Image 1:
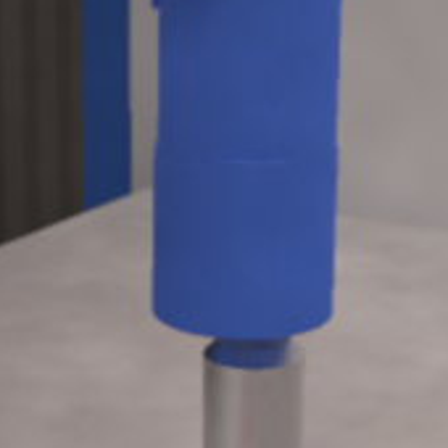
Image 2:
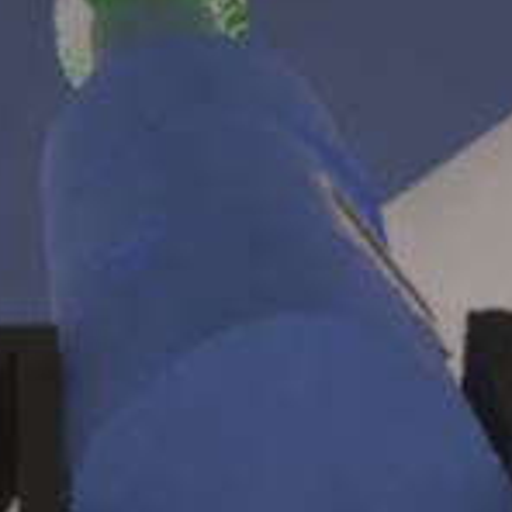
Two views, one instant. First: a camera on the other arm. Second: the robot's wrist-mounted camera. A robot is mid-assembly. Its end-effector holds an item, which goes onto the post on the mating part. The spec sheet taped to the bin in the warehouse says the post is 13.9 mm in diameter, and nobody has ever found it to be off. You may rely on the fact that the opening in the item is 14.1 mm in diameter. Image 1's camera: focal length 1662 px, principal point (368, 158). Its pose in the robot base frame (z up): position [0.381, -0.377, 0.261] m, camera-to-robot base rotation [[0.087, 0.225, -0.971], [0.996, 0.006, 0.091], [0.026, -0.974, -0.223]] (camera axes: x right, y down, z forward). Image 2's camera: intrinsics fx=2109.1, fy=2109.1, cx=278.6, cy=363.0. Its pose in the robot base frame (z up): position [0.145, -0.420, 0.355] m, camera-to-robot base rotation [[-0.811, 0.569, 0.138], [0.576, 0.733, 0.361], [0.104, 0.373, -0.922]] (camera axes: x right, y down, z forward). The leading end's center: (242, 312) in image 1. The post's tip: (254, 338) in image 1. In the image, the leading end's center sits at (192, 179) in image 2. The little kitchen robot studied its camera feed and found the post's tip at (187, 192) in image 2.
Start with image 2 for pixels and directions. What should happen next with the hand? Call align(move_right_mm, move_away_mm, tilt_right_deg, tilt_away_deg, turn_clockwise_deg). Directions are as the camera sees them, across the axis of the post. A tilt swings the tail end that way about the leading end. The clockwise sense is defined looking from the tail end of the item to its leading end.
align(-0.6, 2.0, -1, 0, 0)
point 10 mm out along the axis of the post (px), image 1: (255, 267)
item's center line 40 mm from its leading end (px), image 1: (249, 18)
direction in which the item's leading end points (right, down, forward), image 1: [-0.04, 0.98, 0.21]
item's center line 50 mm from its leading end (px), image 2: (265, 424)
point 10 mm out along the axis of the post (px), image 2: (195, 230)
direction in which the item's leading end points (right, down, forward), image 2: [-0.13, -0.37, 0.92]
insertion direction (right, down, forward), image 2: [-0.10, -0.37, 0.92]
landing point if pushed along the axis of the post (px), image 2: (189, 168)
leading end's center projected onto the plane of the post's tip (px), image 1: (242, 335)

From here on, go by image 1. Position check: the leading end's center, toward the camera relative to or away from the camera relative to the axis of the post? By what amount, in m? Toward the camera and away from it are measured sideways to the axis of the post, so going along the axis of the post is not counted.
away, 0.0014 m

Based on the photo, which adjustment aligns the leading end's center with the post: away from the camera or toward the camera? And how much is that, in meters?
toward, 0.0014 m
